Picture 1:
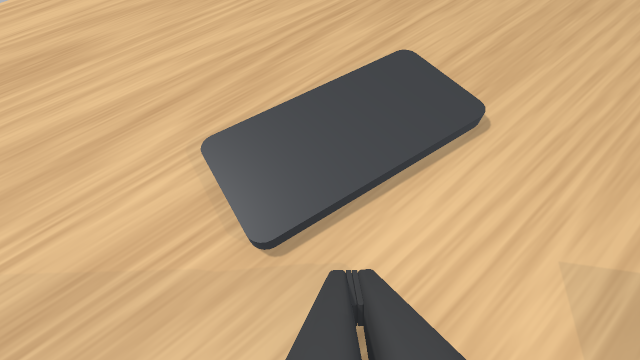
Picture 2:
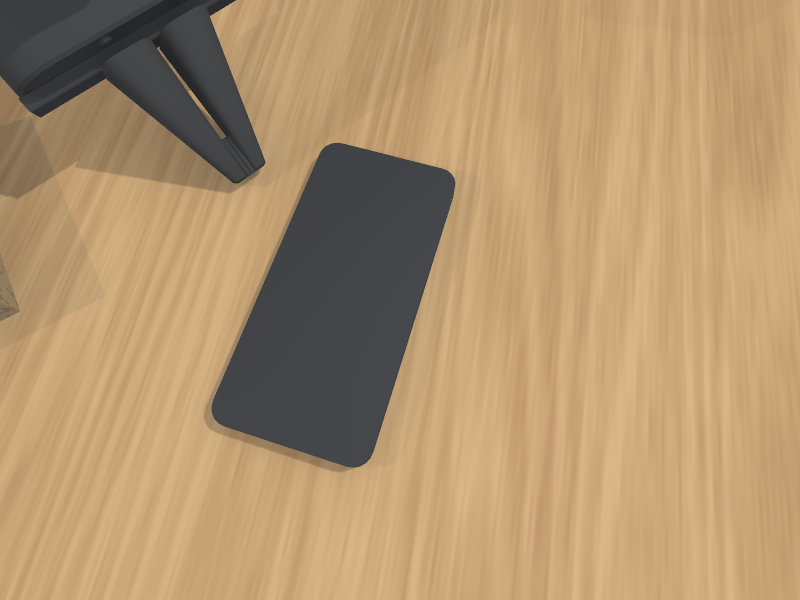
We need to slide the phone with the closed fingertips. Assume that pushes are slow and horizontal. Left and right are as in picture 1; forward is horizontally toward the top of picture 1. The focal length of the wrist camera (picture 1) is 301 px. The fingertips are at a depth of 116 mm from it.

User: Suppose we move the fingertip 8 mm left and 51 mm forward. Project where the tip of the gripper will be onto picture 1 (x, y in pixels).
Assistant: [329, 169]

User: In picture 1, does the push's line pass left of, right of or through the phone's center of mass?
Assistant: Left of it

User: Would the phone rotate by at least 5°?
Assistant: Yes

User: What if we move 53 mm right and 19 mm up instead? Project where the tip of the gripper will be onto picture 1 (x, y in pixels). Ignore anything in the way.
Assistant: [518, 263]
